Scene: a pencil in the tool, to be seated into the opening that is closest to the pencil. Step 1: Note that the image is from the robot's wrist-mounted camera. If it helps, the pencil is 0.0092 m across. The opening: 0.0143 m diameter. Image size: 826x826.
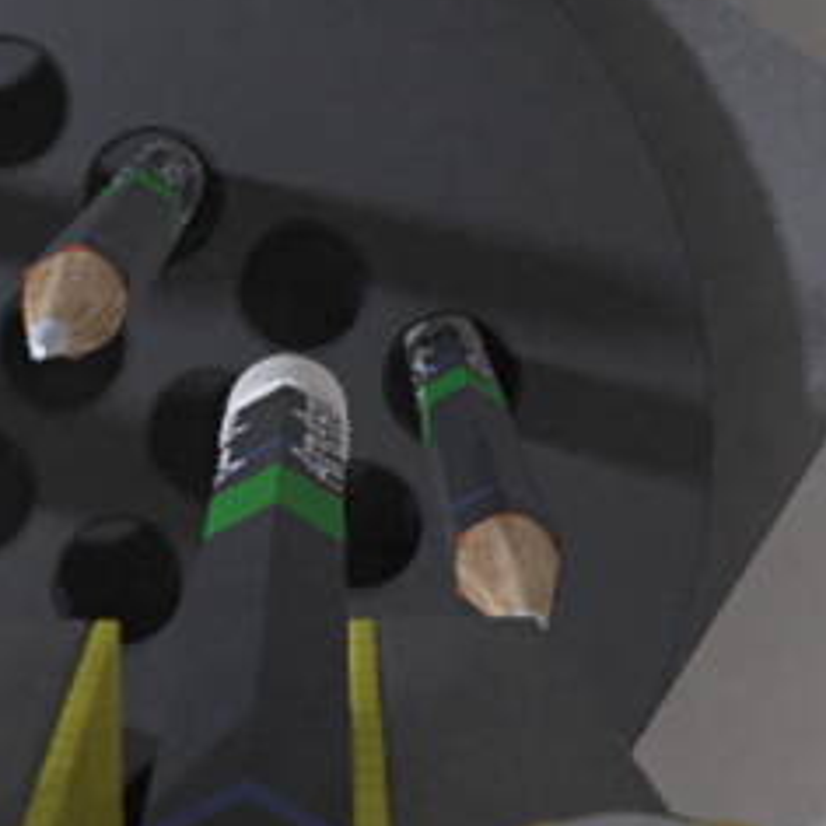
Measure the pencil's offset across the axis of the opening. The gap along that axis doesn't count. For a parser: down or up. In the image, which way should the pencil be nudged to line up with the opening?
down
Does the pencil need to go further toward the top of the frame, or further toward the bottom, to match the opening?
Further toward the bottom
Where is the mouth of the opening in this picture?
[303, 288]
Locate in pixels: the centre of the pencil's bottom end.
[287, 411]
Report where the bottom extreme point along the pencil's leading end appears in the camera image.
[287, 457]
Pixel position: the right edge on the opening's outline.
[366, 288]
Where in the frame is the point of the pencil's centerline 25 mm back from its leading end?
[280, 495]
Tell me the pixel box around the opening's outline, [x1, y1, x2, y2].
[240, 226, 365, 351]
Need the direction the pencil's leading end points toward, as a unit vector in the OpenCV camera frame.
[0.00, -0.03, 1.00]
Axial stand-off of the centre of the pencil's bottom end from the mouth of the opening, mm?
Unclear from nearly end-on: probably 54 to 78 mm. A side view would settle it.
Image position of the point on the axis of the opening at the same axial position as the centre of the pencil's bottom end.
[291, 437]
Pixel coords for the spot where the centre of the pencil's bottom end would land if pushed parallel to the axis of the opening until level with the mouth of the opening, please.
[300, 271]
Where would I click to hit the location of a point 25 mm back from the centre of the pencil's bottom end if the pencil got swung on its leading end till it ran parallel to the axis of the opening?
[280, 495]
